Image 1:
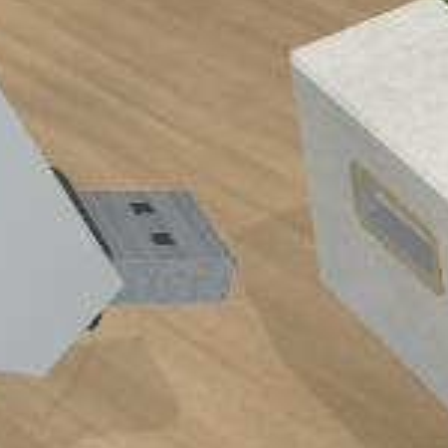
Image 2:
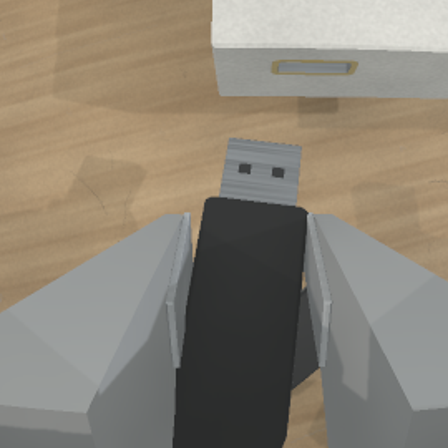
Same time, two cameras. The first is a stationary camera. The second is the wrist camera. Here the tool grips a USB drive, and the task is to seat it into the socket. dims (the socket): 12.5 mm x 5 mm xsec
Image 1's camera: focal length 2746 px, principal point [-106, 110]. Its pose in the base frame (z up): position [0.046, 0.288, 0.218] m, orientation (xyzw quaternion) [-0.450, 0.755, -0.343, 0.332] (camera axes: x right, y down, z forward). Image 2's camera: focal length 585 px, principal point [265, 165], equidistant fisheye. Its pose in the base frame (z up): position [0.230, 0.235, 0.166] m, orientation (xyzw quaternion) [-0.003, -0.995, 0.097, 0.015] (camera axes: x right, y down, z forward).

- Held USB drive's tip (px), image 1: [207, 245]
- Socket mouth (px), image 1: [395, 226]
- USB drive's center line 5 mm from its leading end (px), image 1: [154, 246]
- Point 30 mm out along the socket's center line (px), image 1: [86, 358]
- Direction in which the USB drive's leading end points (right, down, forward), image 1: [0.96, 0.00, 0.29]
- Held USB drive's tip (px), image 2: [264, 148]
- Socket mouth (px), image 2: [314, 67]
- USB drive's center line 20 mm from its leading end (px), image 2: [249, 259]
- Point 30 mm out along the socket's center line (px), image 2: [319, 243]
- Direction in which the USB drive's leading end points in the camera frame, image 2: [0.11, -0.85, 0.52]
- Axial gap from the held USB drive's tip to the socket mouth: 14.0 mm
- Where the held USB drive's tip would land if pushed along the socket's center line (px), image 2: [264, 68]
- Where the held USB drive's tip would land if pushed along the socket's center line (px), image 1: [346, 187]
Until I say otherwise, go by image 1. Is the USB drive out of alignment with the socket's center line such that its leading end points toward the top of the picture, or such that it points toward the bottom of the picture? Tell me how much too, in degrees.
20 deg down
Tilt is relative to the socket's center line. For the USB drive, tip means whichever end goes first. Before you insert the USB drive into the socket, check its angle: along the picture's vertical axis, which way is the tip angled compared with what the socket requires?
Down
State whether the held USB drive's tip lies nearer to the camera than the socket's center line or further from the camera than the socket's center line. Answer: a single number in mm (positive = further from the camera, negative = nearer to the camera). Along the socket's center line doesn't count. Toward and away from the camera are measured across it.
7.1
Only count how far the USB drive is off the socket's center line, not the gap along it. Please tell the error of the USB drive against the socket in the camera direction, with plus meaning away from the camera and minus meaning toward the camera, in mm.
+7.1 mm
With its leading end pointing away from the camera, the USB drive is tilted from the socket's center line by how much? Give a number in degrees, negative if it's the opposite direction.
7
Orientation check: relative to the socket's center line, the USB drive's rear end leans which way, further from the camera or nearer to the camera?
Nearer
